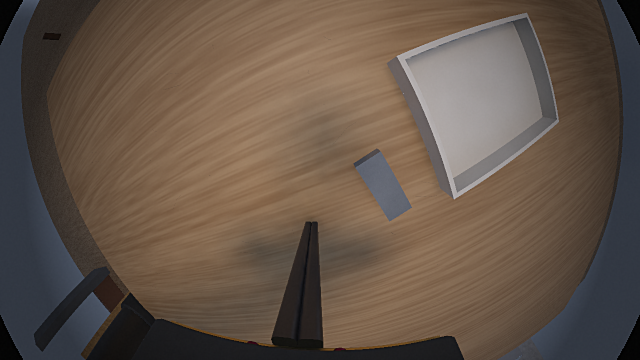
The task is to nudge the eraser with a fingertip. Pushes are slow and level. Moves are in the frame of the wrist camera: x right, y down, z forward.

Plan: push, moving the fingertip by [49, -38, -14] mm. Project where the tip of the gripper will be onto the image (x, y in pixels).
[376, 183]

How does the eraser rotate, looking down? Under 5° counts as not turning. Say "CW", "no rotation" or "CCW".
CW

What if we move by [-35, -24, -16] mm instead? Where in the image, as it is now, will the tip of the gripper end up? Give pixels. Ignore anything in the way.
[264, 201]

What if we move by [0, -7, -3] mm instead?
[311, 222]
